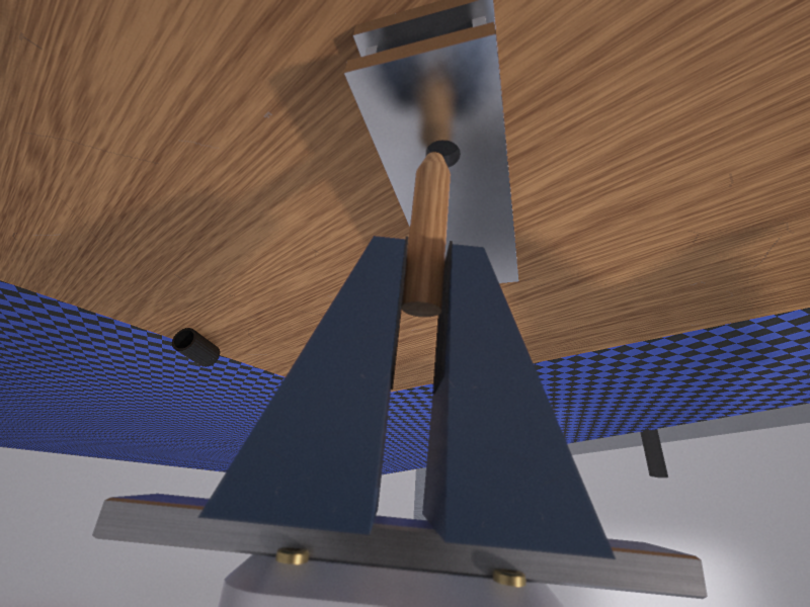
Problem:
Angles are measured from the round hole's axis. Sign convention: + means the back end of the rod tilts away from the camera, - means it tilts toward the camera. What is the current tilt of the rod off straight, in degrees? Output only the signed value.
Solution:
+6
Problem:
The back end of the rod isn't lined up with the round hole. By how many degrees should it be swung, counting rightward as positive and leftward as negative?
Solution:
+2°
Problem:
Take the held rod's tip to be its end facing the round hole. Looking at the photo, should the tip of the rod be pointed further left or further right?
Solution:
It should be pointed further left.
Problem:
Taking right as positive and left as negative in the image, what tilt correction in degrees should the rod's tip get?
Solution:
-2°
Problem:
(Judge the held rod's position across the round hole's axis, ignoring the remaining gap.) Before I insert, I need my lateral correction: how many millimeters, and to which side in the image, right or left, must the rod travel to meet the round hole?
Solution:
2 mm, right
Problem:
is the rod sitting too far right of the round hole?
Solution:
no
